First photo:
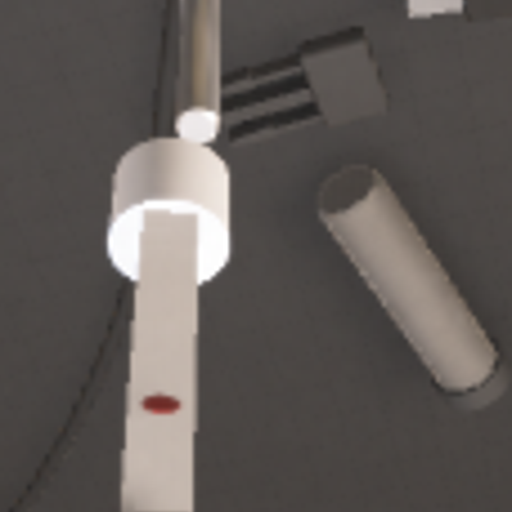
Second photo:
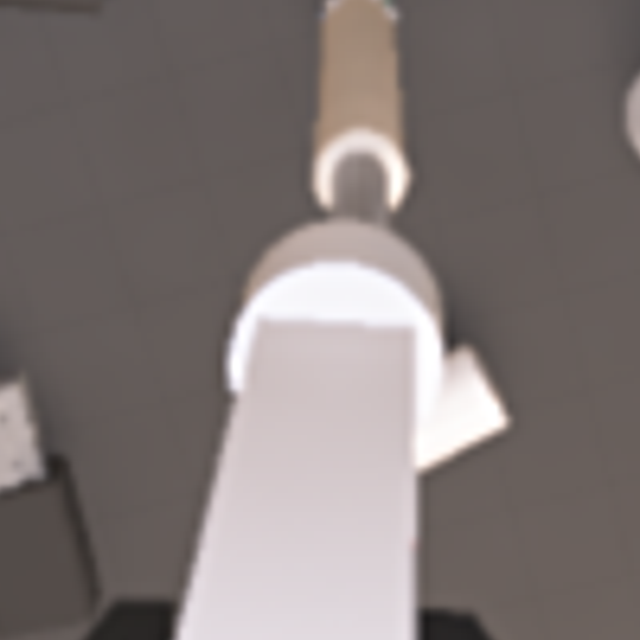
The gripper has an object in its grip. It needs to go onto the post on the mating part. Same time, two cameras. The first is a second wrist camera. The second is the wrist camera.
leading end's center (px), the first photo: (172, 181)
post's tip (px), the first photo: (197, 128)
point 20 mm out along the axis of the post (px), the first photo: (195, 209)
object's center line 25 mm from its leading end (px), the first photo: (165, 299)
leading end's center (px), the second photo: (342, 317)
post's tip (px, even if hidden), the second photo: (362, 319)
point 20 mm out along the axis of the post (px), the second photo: (362, 389)
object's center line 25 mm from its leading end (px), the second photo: (330, 409)
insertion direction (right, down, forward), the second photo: [0.01, -0.43, 0.90]
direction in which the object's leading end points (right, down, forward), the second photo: [0.04, -0.42, 0.90]
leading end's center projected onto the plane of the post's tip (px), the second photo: (342, 281)
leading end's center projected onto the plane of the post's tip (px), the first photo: (174, 137)

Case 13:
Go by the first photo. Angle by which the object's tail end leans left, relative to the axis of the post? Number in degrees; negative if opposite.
0

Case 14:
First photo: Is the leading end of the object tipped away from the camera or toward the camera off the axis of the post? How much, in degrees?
2° toward

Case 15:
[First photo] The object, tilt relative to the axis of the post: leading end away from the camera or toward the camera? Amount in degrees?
2° toward

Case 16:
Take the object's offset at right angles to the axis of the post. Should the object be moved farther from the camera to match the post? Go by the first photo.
No

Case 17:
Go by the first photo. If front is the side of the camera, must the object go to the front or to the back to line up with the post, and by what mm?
To the front, 1.9 mm.

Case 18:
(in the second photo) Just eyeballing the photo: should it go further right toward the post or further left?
It should go further right.

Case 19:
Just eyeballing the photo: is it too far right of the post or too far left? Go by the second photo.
It's too far left.
